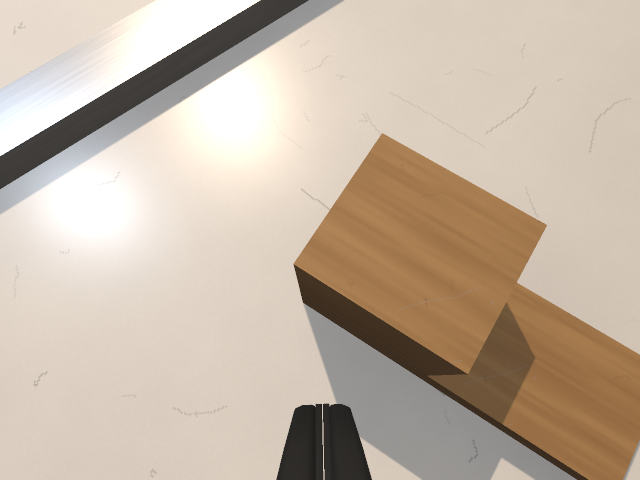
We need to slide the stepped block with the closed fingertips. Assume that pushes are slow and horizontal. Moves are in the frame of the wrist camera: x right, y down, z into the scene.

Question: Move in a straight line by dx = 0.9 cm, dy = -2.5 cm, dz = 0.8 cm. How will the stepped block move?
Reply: It slides, and turns clockwise by about 10° (seen from above).

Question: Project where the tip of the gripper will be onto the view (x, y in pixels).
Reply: [359, 290]

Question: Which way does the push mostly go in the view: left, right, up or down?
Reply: up
